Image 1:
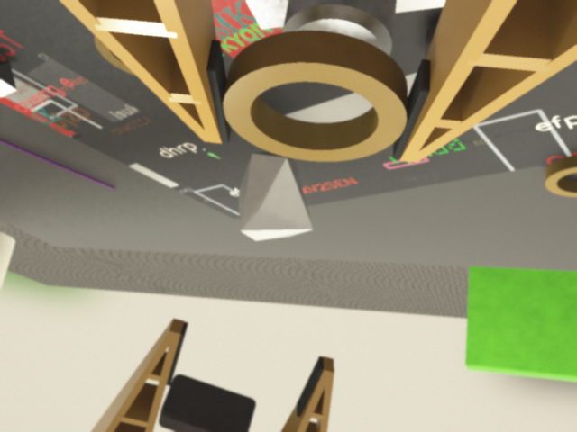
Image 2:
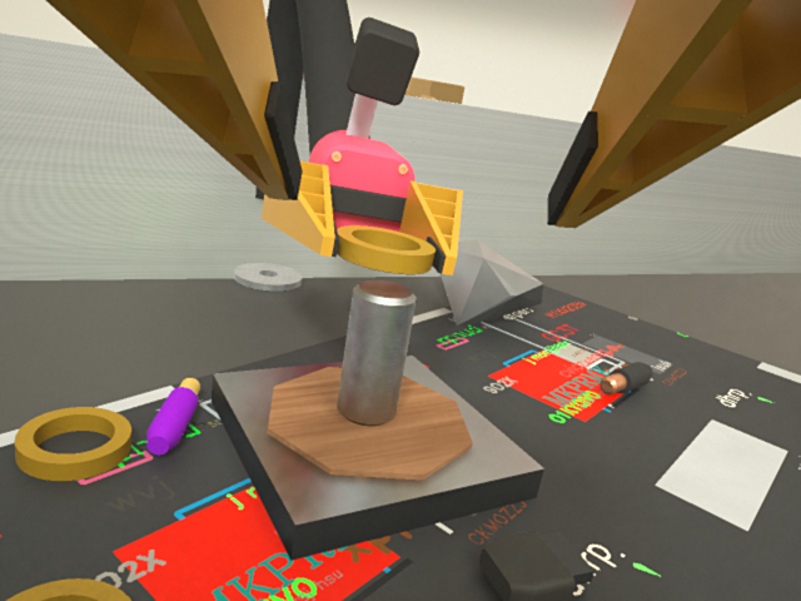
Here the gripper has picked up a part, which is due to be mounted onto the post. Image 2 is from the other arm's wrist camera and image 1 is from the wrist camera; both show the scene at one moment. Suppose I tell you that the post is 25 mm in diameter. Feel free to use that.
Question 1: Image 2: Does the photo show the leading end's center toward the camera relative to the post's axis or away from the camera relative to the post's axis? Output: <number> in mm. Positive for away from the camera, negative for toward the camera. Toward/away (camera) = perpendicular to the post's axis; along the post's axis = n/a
1.3
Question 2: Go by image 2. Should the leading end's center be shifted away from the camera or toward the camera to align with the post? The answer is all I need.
toward
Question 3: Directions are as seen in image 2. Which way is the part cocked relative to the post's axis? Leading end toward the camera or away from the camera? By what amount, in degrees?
toward, 1°
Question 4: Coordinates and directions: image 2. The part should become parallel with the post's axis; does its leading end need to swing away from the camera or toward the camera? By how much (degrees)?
away, 1°
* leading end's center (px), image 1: (316, 89)
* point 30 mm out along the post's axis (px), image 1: (317, 170)
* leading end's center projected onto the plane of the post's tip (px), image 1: (323, 44)
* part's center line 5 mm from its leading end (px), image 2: (385, 245)
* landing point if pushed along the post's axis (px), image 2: (378, 286)
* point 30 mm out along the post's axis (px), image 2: (397, 214)
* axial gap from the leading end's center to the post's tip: 11.8 mm
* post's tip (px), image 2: (385, 289)
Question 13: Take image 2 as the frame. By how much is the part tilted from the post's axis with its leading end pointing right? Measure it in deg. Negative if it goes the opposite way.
-3
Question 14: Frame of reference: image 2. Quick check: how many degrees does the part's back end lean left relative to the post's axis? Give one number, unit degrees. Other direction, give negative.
-3
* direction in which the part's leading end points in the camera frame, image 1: [0.10, -0.94, 0.34]
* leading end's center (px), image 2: (382, 258)
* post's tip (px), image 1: (335, 51)
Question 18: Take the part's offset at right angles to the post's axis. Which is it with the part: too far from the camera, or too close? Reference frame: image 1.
Too close to the camera, 1.8 mm.
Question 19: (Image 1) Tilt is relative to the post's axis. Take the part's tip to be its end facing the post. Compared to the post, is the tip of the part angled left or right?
Left.
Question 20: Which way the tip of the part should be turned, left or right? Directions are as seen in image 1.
It should be turned to the right.
